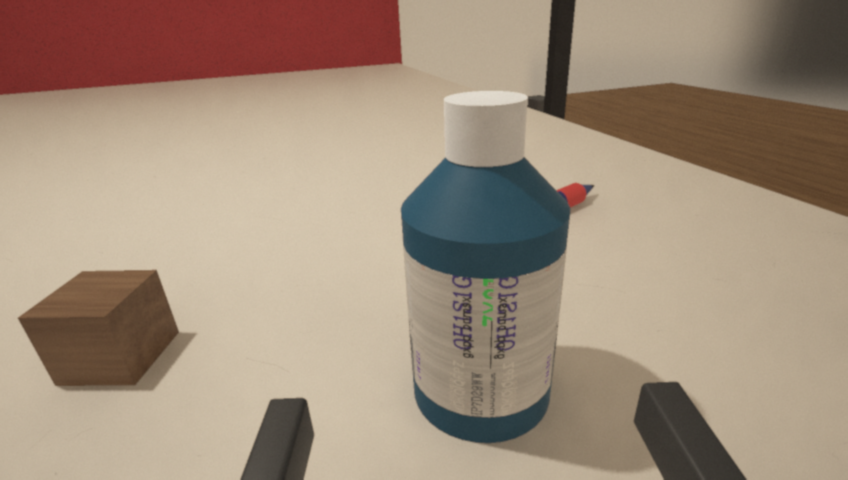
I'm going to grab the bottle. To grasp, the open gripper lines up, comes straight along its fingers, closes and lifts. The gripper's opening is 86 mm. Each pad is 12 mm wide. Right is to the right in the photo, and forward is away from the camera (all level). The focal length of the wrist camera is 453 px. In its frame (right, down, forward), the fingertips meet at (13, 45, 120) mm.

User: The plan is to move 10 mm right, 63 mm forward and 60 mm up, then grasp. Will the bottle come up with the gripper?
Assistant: No.

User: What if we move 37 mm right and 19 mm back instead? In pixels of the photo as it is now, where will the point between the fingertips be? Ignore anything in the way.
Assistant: (643, 470)

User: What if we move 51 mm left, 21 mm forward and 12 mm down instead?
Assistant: (307, 391)

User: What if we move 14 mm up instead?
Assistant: (473, 370)

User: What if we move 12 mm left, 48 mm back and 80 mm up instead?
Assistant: (399, 191)
